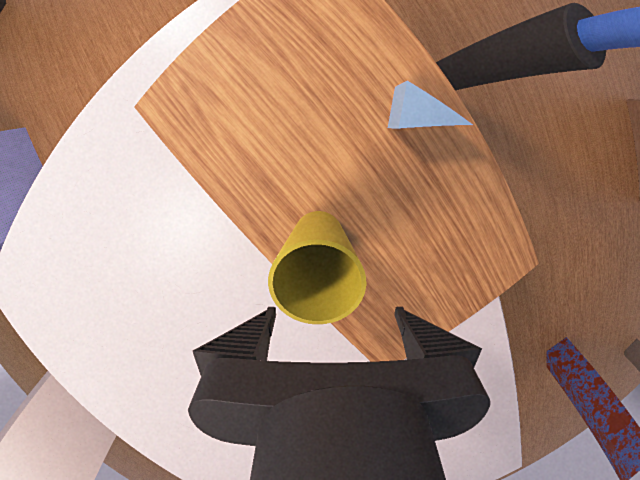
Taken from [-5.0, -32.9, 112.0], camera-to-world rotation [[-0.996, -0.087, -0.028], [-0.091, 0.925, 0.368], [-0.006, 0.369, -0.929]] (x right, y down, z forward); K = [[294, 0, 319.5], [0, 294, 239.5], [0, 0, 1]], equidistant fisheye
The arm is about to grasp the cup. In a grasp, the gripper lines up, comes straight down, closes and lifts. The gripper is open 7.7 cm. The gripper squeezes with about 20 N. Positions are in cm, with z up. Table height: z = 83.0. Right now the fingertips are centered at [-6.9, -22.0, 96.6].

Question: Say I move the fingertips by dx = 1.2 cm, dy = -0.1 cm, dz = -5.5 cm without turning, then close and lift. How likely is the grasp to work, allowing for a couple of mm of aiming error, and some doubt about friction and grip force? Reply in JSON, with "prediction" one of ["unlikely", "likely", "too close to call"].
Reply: {"prediction": "likely"}

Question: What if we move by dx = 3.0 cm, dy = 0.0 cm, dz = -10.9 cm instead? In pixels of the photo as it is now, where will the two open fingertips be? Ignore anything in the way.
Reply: [261, 242] and [339, 243]

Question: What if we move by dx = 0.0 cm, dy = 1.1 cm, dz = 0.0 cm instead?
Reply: [275, 324] and [391, 323]

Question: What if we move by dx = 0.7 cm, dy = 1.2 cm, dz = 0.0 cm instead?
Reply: [265, 324] and [381, 324]

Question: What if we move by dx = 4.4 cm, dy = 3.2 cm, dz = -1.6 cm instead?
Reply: [222, 326] and [323, 330]

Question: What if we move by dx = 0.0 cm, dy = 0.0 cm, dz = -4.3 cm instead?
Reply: [283, 278] and [382, 278]

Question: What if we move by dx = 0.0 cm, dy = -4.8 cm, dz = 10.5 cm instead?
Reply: [228, 390] and [498, 379]

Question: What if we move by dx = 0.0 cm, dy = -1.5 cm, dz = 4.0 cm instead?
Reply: [266, 332] and [416, 331]

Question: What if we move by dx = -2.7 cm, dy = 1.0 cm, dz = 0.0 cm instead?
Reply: [317, 326] and [428, 323]
